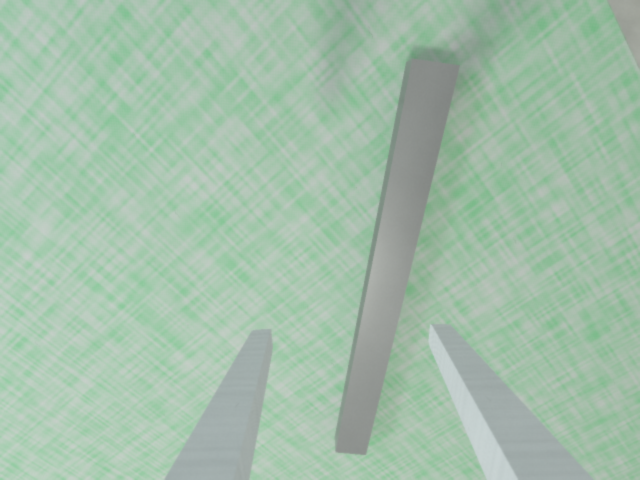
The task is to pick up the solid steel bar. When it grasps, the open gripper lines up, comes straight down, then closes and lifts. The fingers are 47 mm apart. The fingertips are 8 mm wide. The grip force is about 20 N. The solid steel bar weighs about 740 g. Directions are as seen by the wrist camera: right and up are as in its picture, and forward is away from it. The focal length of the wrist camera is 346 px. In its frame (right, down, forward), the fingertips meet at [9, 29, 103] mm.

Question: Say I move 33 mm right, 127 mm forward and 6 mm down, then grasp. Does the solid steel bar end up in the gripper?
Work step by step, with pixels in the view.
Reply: Open fingertips: [347, 292] and [418, 290]
Their height above the table: 5 mm
Way in: clear.
The fingers overlap it by 9 mm from their tips.
Width at the pads: 25 mm
Once gripped, the pads press on it about 10° from head-on.
Weight: about 740 g
Center of mass: [382, 295], 2 mm horizontally from the middle of where it's gripped
The pads can hold that.
Answer: Yes.

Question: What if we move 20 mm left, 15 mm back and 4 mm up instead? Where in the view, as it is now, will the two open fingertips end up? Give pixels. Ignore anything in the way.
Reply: [187, 337] and [370, 332]

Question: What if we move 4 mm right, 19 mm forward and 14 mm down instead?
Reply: [289, 362] and [422, 358]

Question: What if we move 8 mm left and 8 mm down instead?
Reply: [246, 365] and [403, 360]

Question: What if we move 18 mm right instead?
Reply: [332, 337] and [490, 333]
